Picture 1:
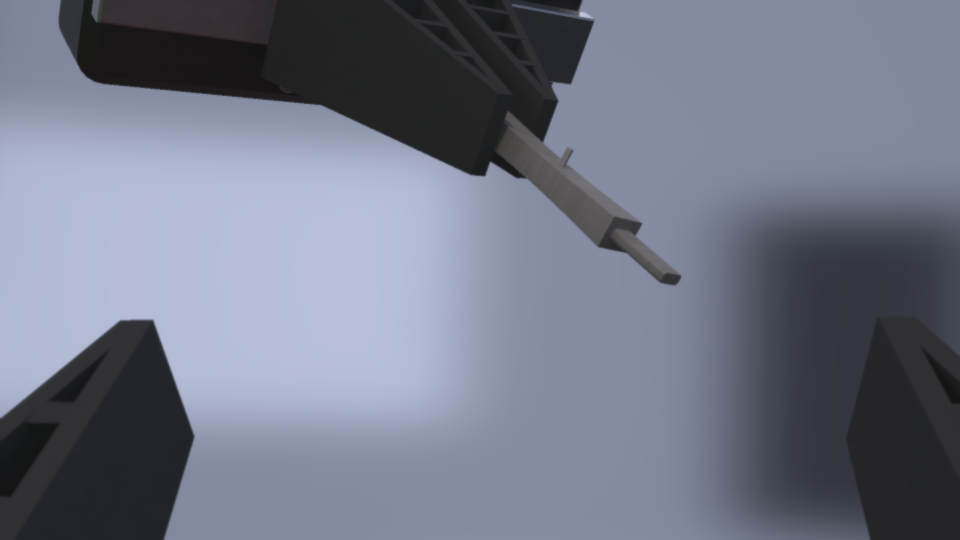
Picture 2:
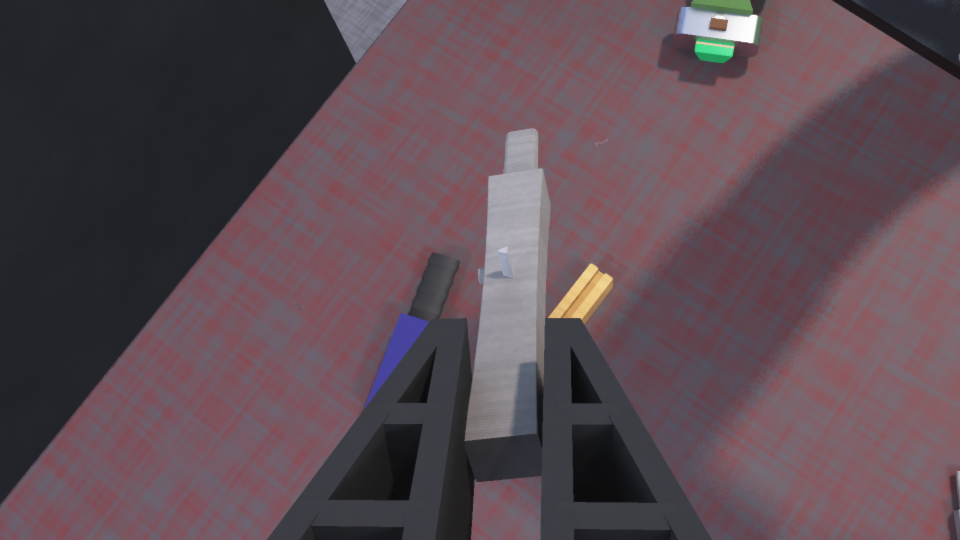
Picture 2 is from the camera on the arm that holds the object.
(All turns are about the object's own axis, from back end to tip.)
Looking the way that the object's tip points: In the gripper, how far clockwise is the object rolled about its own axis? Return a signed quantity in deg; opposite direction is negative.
-9
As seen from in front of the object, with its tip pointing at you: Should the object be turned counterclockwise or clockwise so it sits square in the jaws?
counterclockwise
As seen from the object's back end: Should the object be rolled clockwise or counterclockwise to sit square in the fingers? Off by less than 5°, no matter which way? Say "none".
clockwise
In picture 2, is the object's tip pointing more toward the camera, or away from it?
away
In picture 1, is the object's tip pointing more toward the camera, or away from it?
toward
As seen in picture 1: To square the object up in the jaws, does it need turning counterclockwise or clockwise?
counterclockwise
